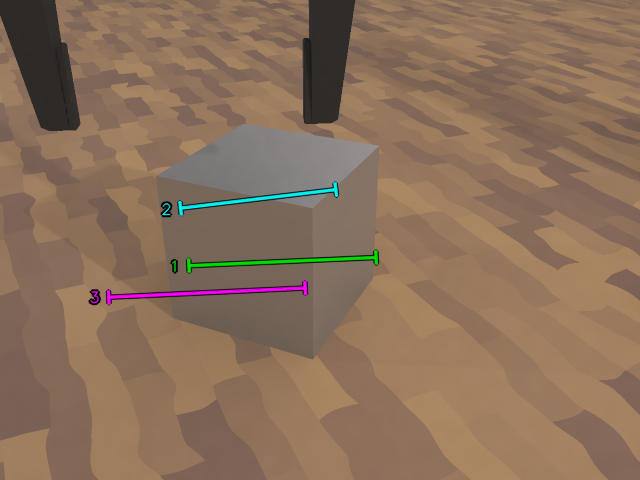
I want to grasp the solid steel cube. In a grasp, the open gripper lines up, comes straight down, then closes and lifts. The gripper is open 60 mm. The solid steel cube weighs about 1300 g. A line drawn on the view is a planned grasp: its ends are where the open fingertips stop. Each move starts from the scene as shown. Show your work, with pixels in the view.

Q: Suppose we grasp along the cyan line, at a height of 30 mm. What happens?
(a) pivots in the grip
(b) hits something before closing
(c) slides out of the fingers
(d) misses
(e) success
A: Open fingertips: [180, 208] and [335, 189]
Way in: clear.
The fingers overlap it by 25 mm from their tips.
They meet a corner or a slope.
That's too steep for friction to hold.
Answer: c

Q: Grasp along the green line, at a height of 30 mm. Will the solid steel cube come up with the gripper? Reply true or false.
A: Open fingertips: [188, 265] and [376, 257]
Way in: clear.
The fingers overlap it by 25 mm from their tips.
They meet a corner or a slope.
That's too steep for friction to hold.
Answer: false
